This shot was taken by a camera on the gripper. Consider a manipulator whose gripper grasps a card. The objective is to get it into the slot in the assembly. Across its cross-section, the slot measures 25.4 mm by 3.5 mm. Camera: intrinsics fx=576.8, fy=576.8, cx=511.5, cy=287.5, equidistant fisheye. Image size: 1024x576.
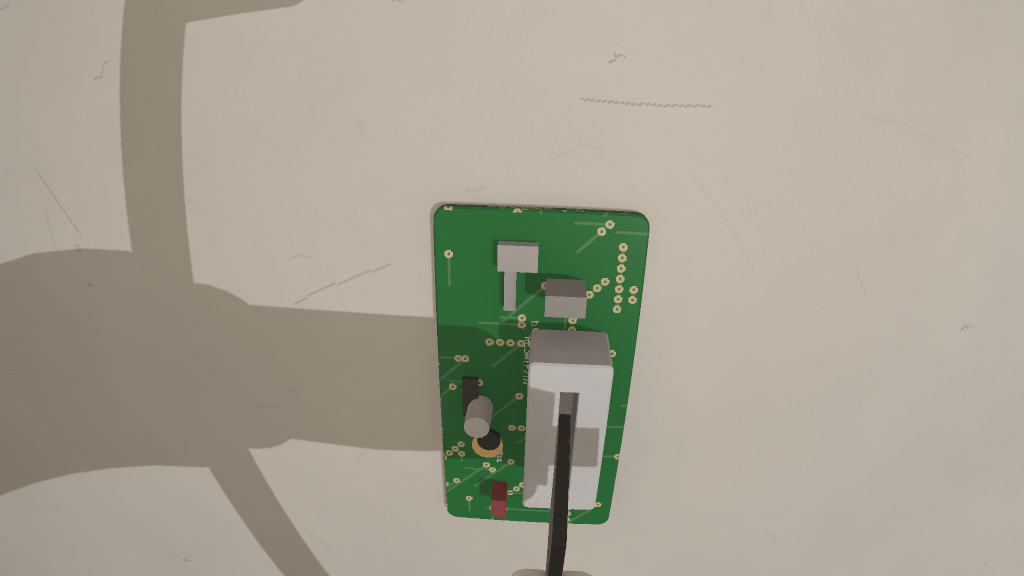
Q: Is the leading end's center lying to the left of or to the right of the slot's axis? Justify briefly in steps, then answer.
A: Leading end at (560, 463), slot at (564, 444)
Gap along the axis ≈ 5.6 mm
Pushed straight in, it lands at (560, 445)
Its miss has a component of 4.8 px to the left
Scale that way ≈ 4.95 px/mm
Offset = 4.8 / 4.95 = 1.0 mm
So: left
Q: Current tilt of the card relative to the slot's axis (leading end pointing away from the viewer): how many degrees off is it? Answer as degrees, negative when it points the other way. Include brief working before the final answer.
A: Leading end at (560, 463)
20 mm back along its center line: (555, 538)
If it were straight, that would be at (560, 539)
The difference has a component of 0.6 px toward the viewer
At about 3.87 px/mm, that's 0.6 / 3.87 = 0.2 mm
Its tail end leans asin(0.2 / 20) = 1° that way, so its leading end points away from the viewer
So: 1
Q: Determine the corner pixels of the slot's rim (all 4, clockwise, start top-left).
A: (560, 392), (578, 393), (568, 490), (552, 489)
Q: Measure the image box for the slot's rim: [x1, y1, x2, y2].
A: [552, 392, 578, 490]
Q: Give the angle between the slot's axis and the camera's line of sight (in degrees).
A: 39
